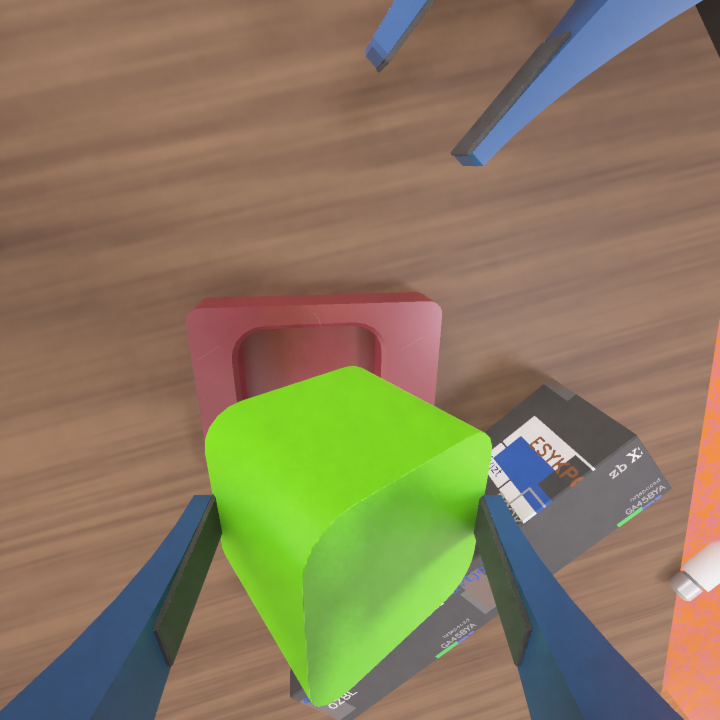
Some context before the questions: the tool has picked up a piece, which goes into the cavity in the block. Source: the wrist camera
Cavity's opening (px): [313, 395]
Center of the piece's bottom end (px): [302, 461]
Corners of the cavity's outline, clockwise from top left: [233, 331], [383, 325], [379, 448], [248, 459]
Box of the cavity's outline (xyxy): [233, 325, 383, 459]
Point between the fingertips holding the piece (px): [348, 509]
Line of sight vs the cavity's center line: 27°
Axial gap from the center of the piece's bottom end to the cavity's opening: 40.3 mm
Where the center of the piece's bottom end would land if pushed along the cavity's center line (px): [300, 398]
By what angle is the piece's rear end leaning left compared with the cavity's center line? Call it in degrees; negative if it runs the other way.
-30
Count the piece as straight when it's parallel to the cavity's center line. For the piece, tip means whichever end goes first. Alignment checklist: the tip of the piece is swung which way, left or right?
left
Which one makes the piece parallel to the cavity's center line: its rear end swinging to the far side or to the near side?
Near side
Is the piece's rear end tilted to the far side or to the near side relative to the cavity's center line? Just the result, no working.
Far side
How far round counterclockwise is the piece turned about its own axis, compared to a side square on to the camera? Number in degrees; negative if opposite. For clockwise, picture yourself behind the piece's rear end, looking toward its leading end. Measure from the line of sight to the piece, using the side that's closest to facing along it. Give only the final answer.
-32
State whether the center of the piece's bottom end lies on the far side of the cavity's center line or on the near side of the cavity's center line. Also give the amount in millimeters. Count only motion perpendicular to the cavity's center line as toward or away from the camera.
Far side, 0.9 mm
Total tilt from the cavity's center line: 30°
